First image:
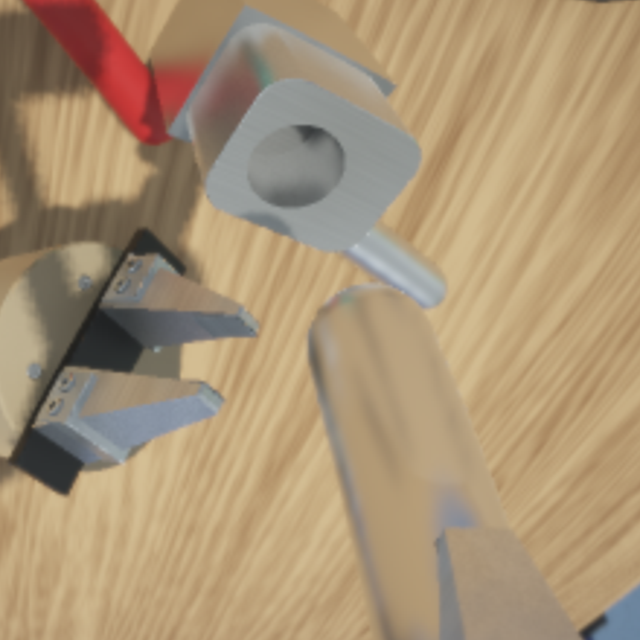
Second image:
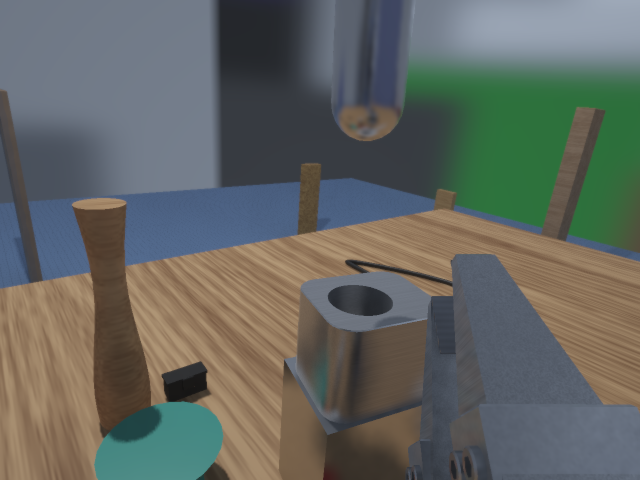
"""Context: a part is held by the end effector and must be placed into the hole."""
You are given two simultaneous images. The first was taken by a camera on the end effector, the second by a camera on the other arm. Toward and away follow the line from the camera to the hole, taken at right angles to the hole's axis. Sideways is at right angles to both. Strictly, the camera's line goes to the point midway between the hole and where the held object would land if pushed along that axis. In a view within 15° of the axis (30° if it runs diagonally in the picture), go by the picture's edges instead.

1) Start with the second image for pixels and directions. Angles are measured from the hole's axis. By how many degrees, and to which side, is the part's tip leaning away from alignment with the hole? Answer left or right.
2 degrees, right
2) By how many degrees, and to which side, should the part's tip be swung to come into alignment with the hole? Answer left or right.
2 degrees, left
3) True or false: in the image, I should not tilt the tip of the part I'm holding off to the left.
False
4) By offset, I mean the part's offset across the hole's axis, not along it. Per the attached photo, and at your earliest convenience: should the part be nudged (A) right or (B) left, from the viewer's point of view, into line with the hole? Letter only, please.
A
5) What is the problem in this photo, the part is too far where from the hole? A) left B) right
A
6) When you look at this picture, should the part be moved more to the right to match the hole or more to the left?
right
